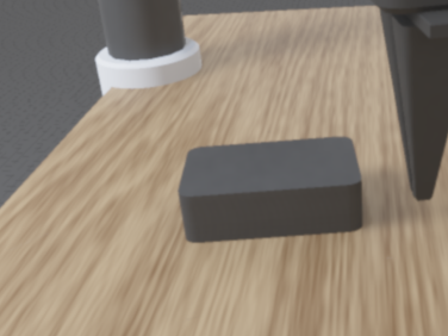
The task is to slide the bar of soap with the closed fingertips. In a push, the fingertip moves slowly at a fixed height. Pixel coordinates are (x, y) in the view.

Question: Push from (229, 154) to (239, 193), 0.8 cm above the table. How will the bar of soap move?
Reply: It slides, and turns counterclockwise by about 25° (seen from above).
